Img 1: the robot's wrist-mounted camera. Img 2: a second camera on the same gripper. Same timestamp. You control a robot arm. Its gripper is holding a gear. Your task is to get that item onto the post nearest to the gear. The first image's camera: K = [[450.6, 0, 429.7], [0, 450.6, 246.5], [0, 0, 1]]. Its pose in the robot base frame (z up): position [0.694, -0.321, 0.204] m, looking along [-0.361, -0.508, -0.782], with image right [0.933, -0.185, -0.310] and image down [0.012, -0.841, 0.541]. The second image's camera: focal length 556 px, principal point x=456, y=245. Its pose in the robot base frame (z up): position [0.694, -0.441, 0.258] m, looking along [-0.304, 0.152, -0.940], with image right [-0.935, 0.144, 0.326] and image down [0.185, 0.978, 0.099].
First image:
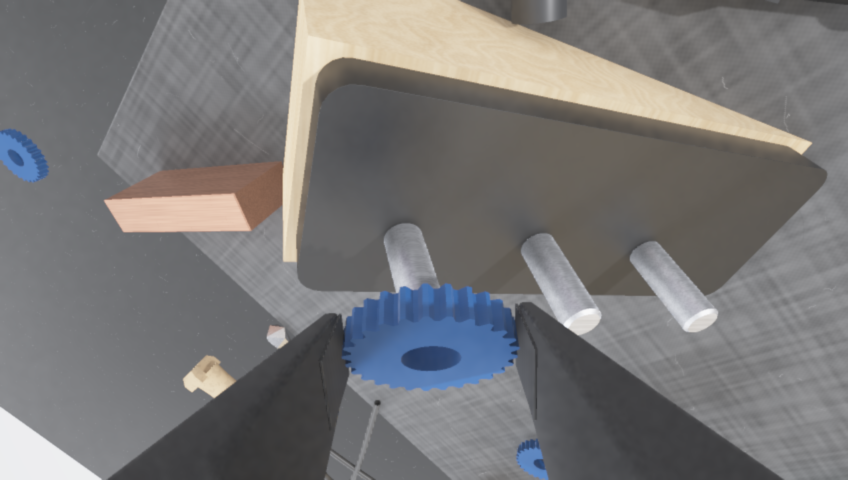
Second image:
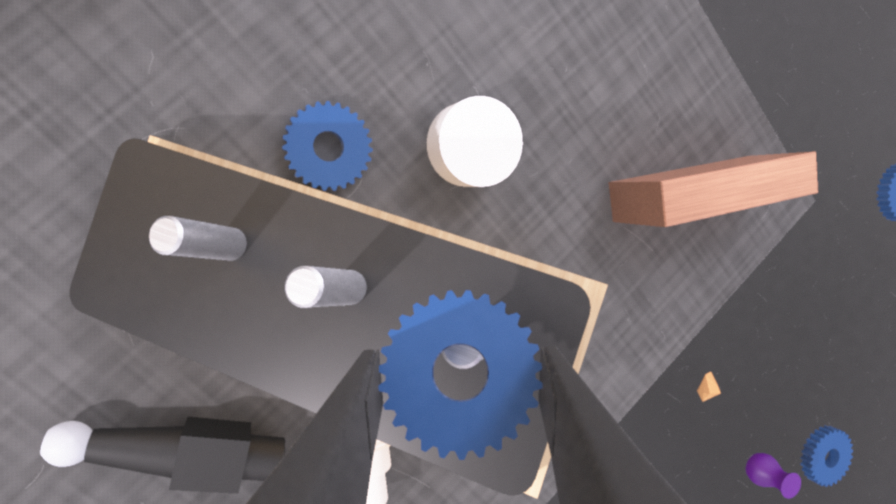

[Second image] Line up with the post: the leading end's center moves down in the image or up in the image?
up
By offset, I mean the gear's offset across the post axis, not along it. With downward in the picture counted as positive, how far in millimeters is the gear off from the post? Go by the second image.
+5.8 mm
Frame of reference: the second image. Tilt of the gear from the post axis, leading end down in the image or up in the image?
down
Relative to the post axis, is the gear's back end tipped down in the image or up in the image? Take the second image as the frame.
up
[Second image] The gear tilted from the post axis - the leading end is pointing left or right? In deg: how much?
12° left
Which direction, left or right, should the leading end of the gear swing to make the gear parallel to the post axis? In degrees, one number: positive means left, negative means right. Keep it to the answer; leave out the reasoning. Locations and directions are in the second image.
-12
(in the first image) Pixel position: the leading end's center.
x=429, y=329
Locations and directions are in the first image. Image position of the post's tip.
x=428, y=326
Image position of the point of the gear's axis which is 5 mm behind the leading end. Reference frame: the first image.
x=430, y=349
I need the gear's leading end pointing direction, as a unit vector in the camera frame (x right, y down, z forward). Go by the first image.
[-0.04, -0.79, 0.61]
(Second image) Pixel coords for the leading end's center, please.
x=460, y=372
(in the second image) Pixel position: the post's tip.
x=461, y=346
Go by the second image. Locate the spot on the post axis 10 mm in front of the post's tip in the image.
x=453, y=350
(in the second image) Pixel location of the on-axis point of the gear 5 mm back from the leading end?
x=460, y=372
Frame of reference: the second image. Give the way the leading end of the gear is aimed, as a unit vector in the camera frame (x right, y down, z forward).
[0.01, 0.22, 0.98]
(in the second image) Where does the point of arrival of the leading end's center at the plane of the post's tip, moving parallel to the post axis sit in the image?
x=464, y=369
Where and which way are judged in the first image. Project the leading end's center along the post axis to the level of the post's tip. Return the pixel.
x=425, y=313
